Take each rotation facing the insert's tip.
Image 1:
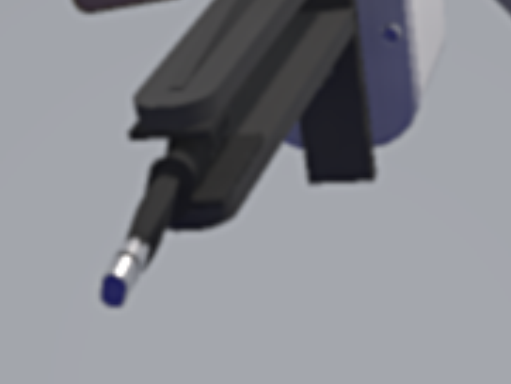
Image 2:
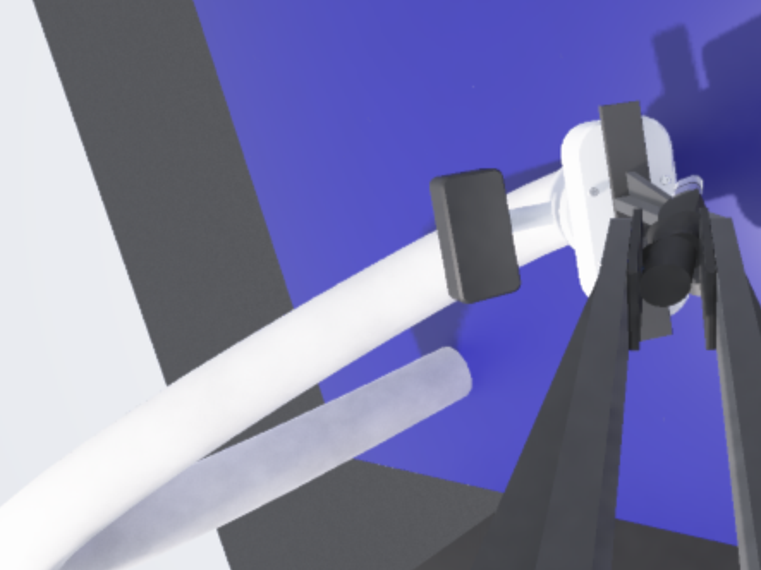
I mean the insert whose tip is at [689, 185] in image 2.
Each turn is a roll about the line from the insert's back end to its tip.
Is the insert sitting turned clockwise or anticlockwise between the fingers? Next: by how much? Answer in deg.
clockwise, 23°
